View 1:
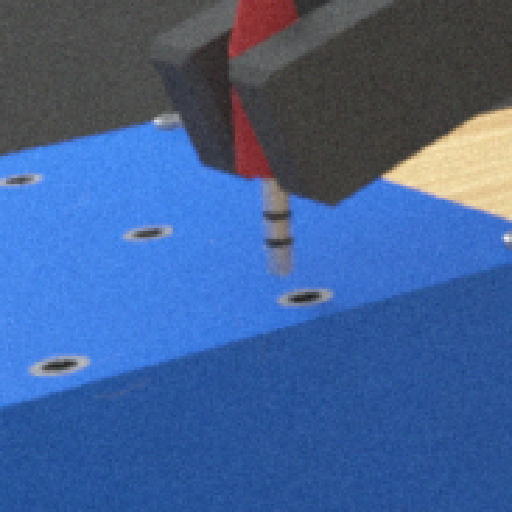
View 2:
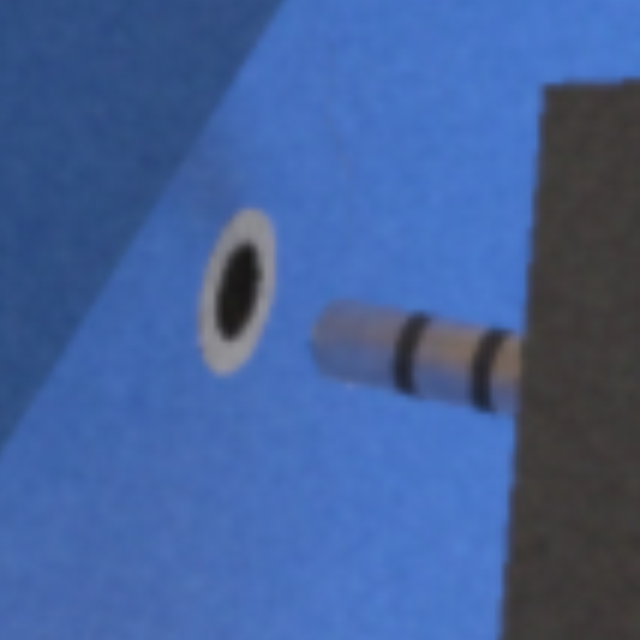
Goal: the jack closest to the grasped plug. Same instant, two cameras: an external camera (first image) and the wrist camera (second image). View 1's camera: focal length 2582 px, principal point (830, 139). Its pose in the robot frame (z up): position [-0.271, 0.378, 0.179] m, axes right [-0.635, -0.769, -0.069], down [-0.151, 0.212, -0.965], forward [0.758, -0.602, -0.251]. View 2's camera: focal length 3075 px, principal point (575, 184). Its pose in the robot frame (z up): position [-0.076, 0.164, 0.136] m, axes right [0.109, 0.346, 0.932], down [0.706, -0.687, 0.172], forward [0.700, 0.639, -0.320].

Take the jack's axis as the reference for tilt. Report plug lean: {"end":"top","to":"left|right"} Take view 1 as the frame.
{"end":"top","to":"right"}
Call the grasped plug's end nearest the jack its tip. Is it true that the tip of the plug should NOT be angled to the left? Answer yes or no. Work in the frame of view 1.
yes
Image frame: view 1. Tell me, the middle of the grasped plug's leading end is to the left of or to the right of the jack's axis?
left
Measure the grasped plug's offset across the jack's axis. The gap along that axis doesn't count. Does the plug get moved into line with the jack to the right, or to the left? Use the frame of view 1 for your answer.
right
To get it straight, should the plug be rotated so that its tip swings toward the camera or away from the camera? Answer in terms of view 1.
Toward the camera
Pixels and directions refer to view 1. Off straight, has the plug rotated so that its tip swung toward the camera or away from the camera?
Away from the camera
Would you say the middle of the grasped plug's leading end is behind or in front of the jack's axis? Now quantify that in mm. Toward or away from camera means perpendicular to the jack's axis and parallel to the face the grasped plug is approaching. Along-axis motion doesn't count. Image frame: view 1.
behind, 2 mm
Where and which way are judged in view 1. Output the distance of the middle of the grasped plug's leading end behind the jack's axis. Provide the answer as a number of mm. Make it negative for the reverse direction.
2
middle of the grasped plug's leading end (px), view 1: (280, 274)
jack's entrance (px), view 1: (304, 297)
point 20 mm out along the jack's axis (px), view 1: (285, 145)
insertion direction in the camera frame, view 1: [0.07, 0.97, 0.25]
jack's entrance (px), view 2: (237, 291)
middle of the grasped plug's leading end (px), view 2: (323, 335)
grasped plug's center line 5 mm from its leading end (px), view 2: (429, 357)
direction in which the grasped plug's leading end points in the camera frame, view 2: [-0.91, -0.16, 0.39]
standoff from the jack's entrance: 3 mm
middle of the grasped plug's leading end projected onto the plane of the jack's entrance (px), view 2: (264, 323)
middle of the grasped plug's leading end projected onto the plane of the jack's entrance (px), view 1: (283, 295)
